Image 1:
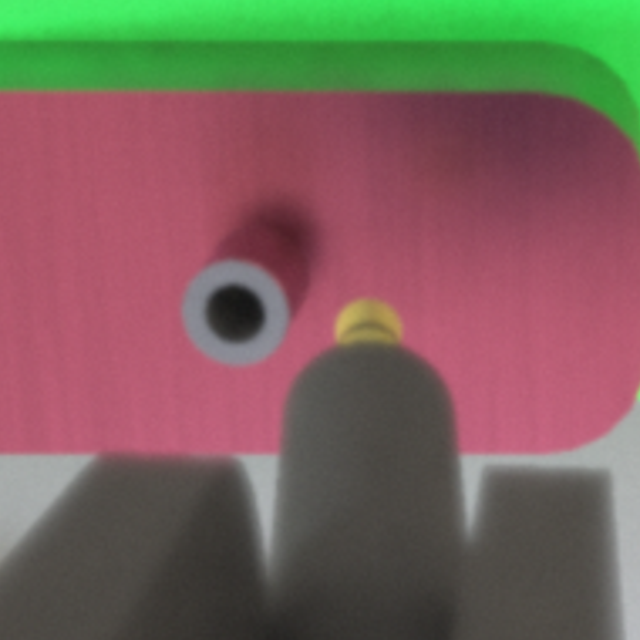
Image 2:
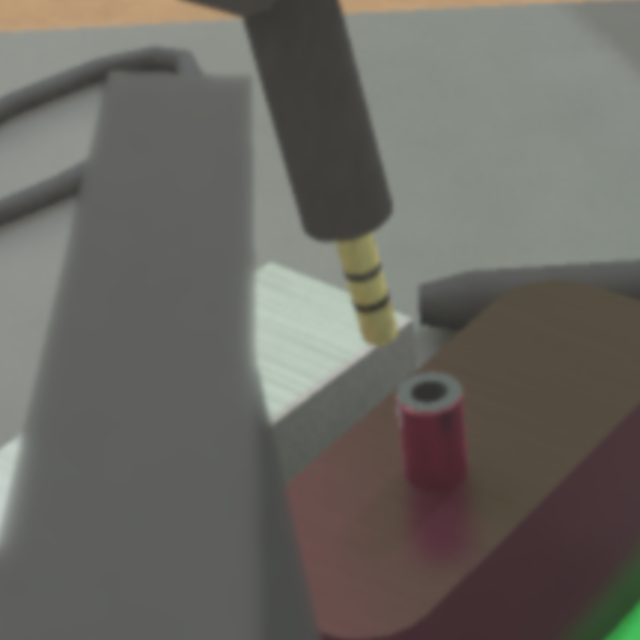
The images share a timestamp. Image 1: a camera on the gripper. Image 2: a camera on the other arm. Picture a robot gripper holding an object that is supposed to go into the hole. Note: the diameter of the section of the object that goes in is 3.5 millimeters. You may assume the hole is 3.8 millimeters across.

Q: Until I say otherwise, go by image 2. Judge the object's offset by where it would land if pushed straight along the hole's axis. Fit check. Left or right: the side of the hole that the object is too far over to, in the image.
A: Left
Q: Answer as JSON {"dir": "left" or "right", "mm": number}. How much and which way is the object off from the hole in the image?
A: {"dir": "left", "mm": 4.1}
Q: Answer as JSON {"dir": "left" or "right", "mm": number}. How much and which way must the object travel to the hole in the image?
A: {"dir": "right", "mm": 4.1}
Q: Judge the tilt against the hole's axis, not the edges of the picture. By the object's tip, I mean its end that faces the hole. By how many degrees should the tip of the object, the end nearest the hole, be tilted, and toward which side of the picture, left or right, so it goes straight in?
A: 8° to the left
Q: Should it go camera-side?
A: No.
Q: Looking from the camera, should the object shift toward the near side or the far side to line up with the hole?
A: Far side
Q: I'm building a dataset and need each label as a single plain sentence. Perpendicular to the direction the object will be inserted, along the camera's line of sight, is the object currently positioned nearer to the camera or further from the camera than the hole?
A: It is positioned nearer to the camera.
